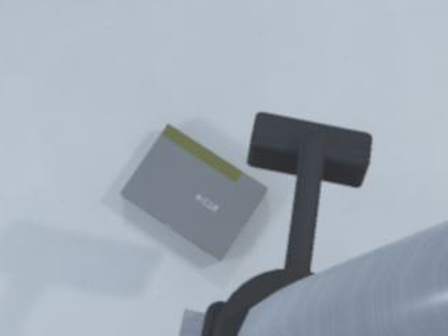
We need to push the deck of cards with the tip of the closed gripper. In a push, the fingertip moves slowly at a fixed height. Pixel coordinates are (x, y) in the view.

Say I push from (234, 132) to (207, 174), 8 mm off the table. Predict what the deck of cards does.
It slides along with almost no turn.
